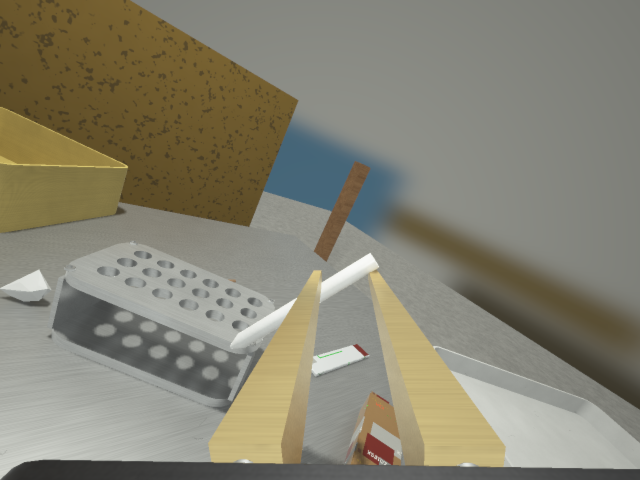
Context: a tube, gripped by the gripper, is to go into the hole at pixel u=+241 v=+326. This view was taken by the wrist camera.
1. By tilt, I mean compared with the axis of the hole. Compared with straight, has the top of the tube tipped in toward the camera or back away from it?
It has tipped 2 degrees in toward the camera.
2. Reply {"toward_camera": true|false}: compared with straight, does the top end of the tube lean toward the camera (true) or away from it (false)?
{"toward_camera": true}
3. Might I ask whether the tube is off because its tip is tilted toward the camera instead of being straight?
No
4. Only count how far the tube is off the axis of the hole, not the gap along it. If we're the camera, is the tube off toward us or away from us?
toward us
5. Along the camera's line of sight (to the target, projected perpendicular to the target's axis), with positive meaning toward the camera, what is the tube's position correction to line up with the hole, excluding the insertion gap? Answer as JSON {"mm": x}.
{"mm": -25}
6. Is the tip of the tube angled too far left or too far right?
Too far left
